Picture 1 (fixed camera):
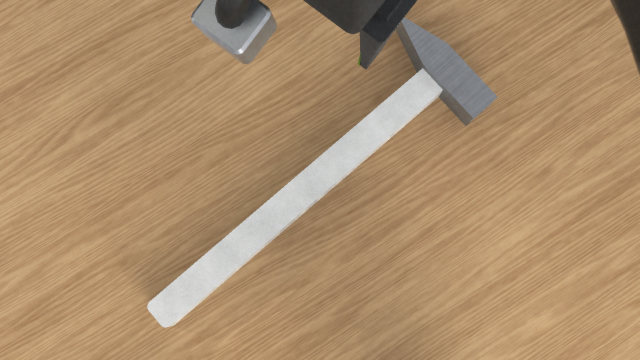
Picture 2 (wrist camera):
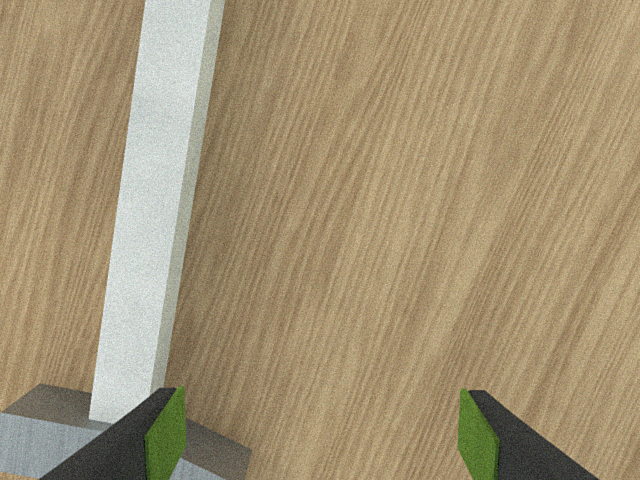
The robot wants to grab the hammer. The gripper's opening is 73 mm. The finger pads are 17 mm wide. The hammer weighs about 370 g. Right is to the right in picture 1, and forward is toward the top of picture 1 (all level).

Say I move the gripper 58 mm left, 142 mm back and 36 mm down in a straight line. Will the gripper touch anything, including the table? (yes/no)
no
